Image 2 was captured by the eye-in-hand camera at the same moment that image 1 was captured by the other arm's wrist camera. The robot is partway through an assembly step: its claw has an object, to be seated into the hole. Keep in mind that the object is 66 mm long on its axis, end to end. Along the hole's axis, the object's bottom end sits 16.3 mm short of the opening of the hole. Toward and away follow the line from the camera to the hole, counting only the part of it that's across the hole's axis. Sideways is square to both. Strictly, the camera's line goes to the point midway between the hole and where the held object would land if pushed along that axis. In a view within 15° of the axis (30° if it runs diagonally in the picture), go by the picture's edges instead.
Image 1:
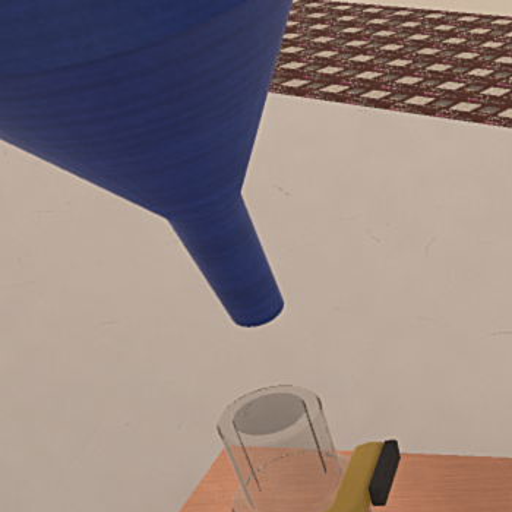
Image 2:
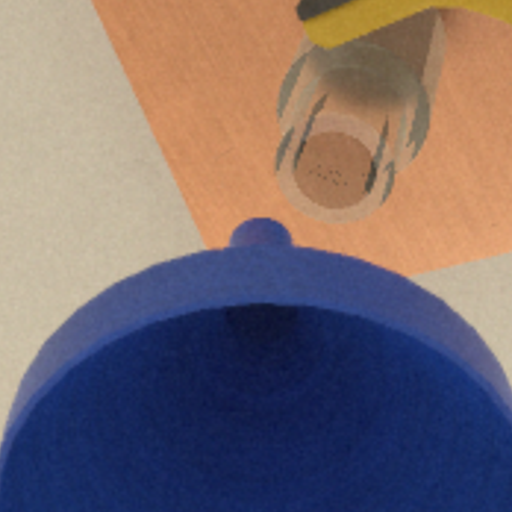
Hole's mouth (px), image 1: [269, 413]
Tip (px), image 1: [257, 309]
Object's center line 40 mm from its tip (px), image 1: [144, 91]
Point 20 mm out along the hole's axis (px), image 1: [235, 317]
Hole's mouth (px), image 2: [334, 170]
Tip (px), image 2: [260, 247]
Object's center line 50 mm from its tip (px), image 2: [263, 448]
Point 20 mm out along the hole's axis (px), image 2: [312, 237]
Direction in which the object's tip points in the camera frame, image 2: [0.00, -0.59, 0.81]
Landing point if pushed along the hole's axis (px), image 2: [281, 193]
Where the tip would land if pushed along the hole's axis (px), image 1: [282, 384]
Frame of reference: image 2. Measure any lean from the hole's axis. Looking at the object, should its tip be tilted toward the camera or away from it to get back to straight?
toward
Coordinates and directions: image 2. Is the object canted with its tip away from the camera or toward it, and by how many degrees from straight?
Tip away from the camera, 7°
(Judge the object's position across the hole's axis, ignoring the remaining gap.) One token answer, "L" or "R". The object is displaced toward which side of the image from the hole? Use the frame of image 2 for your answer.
L
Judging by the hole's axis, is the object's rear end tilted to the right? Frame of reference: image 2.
Yes
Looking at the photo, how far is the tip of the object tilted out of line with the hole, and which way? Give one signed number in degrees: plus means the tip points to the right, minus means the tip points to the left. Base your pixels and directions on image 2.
-10°
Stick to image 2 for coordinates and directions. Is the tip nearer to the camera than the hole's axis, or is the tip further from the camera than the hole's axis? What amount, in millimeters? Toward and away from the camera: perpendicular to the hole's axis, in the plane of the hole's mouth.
Further, 6.7 mm
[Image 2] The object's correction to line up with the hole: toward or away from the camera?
Toward
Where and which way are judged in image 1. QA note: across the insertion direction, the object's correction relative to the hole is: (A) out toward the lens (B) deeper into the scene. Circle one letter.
A
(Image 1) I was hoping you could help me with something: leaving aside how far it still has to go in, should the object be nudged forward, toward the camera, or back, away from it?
forward
